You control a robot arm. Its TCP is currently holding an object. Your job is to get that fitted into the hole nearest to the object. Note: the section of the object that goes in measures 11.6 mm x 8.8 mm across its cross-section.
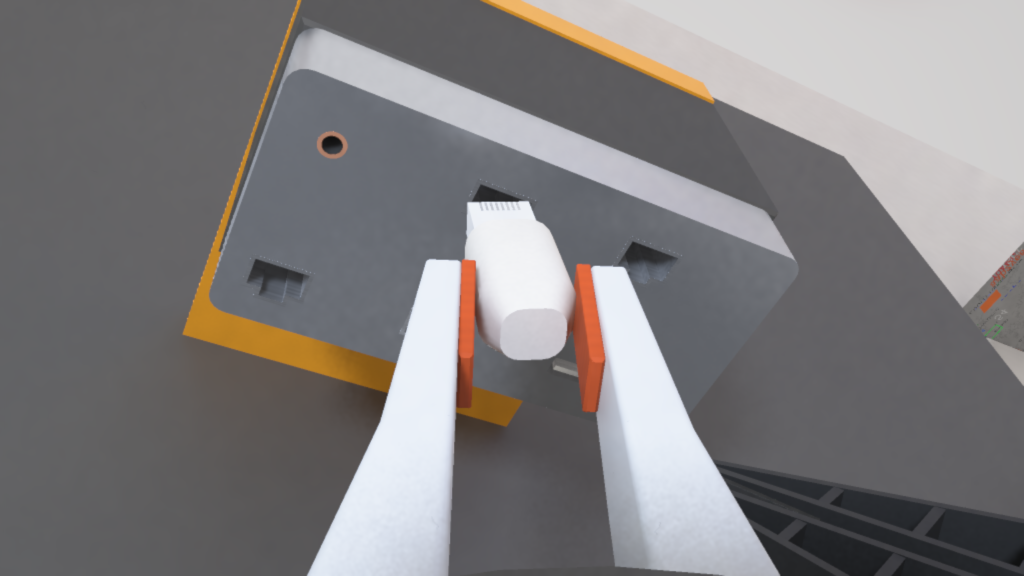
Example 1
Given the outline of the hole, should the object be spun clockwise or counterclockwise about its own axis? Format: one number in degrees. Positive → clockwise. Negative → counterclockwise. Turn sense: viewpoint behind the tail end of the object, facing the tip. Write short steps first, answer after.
Across its tip, its midline runs from [466, 217] to [527, 216]
Matched to the hole, that would run from [469, 207] to [524, 227]
So it's rolled about 22° counterclockwise
So: 22
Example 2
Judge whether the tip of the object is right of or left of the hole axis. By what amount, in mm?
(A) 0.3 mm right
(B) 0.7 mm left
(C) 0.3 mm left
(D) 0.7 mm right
B
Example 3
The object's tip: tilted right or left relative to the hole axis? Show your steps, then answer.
Tip at [497, 217]
30 mm back along its center line: [521, 297]
If it were straight, that would be at [510, 313]
The difference has a component of 13.7 px right
At about 6.12 px/mm, that's 13.7 / 6.12 = 2.2 mm
Its tail end leans asin(2.2 / 30) = 4° that way, so its tip points left
So: Left
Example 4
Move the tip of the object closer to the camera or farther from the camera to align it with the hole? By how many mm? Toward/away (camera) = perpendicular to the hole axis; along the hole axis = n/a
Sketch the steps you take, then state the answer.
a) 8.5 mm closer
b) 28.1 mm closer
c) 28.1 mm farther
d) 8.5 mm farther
Tip at [497, 217], hole at [499, 206]
Gap along the axis ≈ 17.4 mm
Pushed straight in, it lands at [491, 172]
Its miss has a component of 35.2 px closer to the camera
Scale that way ≈ 4.16 px/mm
Offset = 35.2 / 4.16 = 8.5 mm
So: d
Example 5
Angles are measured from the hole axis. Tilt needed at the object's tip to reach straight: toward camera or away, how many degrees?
Toward, 6°
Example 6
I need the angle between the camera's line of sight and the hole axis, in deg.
31
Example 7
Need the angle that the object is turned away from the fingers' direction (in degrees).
9
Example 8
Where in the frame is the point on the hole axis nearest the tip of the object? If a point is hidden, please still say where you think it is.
[506, 253]
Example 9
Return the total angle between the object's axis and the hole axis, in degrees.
7
